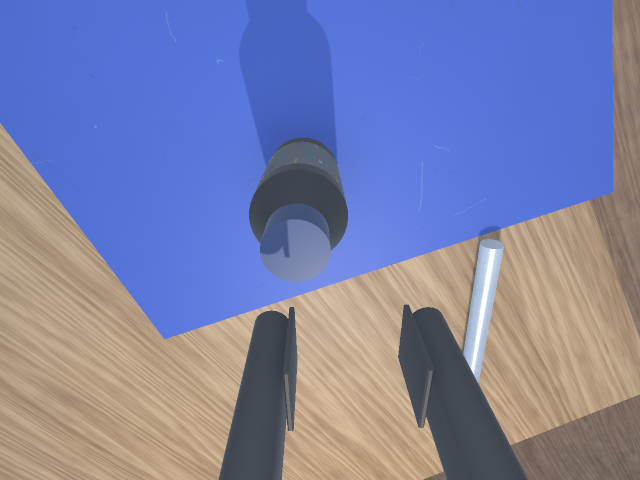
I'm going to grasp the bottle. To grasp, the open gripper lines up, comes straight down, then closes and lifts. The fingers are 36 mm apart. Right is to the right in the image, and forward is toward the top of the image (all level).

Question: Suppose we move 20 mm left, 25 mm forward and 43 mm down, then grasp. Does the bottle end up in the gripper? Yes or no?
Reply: Yes
